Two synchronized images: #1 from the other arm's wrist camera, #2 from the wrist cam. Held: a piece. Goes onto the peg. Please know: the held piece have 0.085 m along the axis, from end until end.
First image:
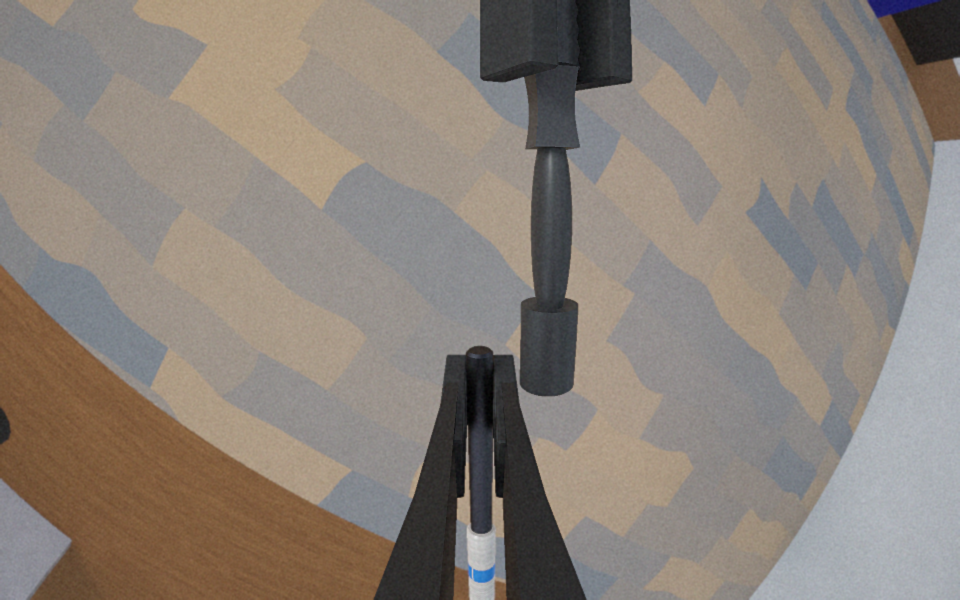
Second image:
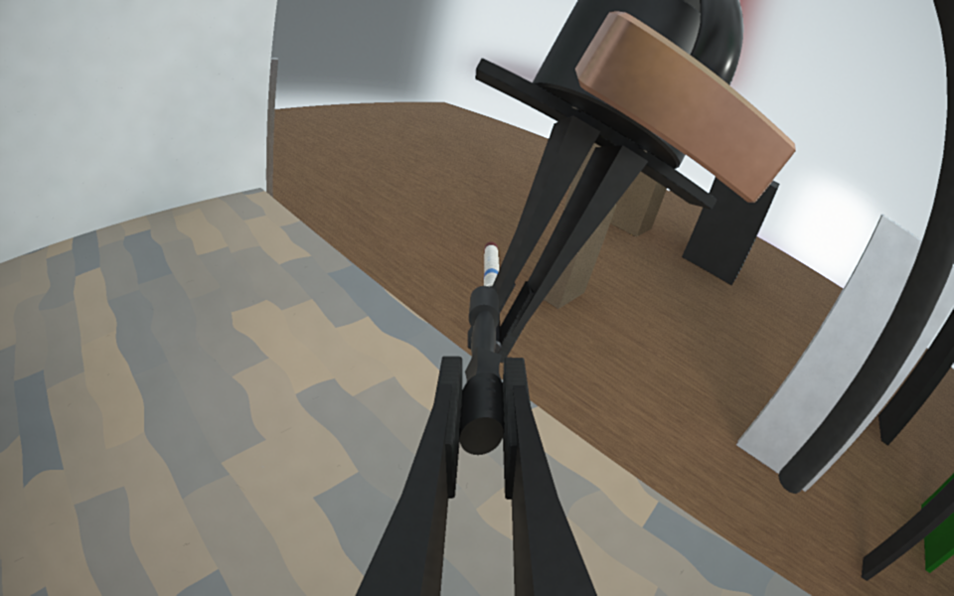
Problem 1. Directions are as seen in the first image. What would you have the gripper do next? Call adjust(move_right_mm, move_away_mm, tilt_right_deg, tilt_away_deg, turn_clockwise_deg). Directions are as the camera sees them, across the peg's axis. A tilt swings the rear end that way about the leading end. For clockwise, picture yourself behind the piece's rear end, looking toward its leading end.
adjust(-16.2, 18.8, 1, -1, 0)
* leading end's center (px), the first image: x=546, y=384
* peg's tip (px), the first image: x=479, y=350
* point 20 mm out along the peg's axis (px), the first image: x=478, y=275
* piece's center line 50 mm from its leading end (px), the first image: x=551, y=148
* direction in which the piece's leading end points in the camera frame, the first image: [0.02, 0.96, 0.28]
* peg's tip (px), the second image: x=493, y=348
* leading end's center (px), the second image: x=484, y=298
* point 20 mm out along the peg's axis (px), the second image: x=493, y=372
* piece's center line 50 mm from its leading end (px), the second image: x=483, y=363
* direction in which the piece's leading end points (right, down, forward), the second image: [0.02, -0.42, 0.91]
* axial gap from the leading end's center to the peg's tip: 0.3 mm
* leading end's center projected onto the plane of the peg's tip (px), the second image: x=484, y=298
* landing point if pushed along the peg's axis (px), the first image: x=546, y=385
